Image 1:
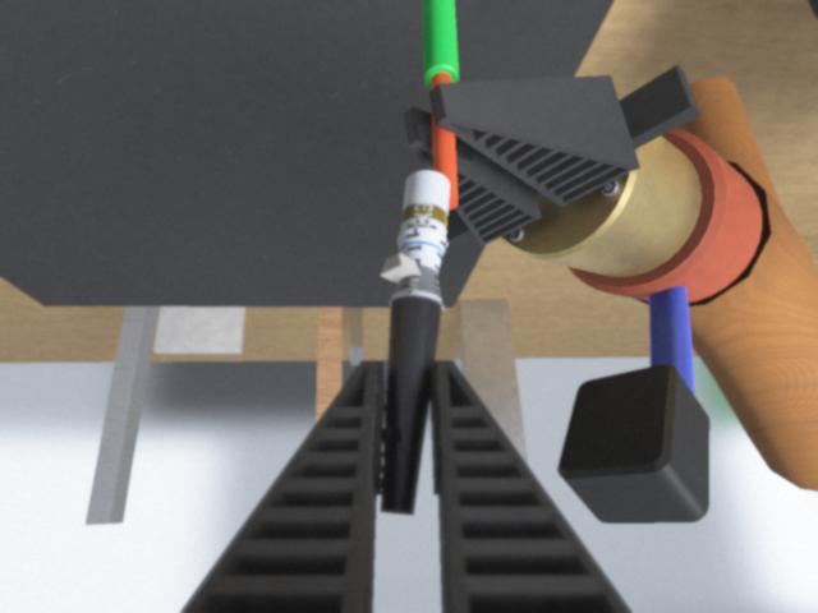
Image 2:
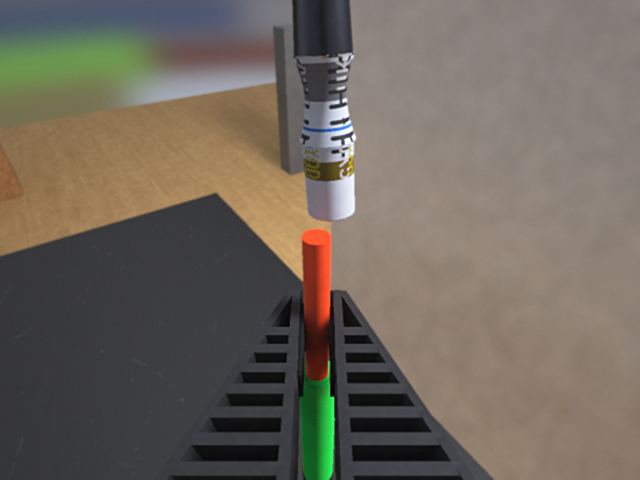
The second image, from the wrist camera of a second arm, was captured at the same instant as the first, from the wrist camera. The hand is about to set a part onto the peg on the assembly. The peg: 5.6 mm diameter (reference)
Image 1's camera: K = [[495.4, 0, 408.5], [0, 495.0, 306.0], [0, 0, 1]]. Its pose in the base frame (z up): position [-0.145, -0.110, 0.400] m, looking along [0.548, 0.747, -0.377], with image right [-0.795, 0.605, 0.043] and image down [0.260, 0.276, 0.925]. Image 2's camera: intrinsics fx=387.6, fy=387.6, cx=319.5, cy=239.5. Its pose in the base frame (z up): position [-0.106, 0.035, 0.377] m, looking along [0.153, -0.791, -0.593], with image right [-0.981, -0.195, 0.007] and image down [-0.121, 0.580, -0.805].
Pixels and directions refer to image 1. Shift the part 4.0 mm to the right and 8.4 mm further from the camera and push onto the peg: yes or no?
No. Swing the part's rear end 5 degrees to the right, pivoting on its leading end. Then make that move, and slide it straight on.
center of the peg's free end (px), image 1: [446, 203]
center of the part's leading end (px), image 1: [427, 183]
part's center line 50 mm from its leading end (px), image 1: [406, 407]
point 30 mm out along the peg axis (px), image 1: [450, 320]
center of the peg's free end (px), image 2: [316, 236]
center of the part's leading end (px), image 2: [331, 211]
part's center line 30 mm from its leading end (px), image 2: [323, 52]
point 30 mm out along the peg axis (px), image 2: [315, 66]
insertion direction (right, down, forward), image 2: [0.00, 0.83, 0.55]
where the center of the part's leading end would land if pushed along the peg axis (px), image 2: [331, 213]
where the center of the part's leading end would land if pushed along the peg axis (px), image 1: [427, 181]

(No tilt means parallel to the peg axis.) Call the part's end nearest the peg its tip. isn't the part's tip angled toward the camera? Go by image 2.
yes

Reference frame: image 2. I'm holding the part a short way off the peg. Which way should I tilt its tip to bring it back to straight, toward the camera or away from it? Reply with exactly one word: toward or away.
away

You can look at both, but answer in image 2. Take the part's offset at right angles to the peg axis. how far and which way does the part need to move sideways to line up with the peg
2.9 mm left
